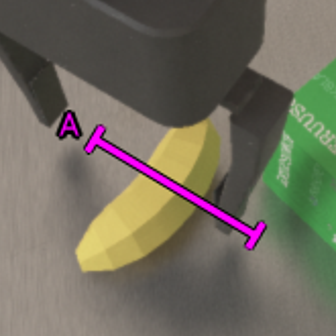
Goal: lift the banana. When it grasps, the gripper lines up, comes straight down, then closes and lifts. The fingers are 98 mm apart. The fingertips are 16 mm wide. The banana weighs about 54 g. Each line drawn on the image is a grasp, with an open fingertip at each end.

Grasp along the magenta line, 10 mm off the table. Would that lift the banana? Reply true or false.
true
